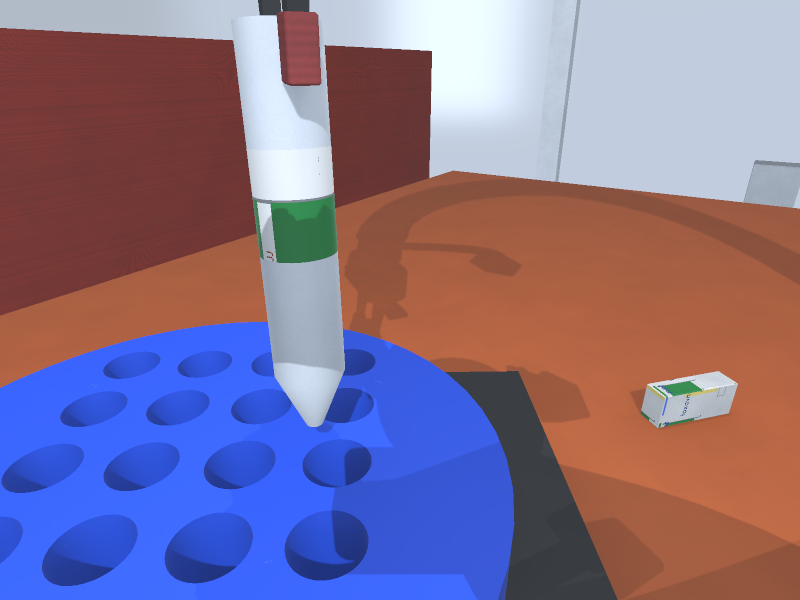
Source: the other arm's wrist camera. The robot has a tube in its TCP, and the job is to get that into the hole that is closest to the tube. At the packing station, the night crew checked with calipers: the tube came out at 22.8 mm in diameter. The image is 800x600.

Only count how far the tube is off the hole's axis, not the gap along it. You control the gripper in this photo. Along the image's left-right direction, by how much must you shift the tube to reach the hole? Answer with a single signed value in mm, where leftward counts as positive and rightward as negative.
-6.5 mm
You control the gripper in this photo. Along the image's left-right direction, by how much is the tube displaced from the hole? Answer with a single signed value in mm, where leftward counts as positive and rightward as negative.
+6.5 mm
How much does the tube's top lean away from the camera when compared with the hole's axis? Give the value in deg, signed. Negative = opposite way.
2
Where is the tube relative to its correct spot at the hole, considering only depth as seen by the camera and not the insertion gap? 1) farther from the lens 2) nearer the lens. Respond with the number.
1
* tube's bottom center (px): (314, 422)
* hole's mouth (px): (337, 461)
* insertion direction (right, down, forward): [0.00, 0.91, 0.41]
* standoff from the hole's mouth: 15.3 mm
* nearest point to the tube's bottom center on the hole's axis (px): (334, 426)
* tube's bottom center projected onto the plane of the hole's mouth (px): (317, 457)
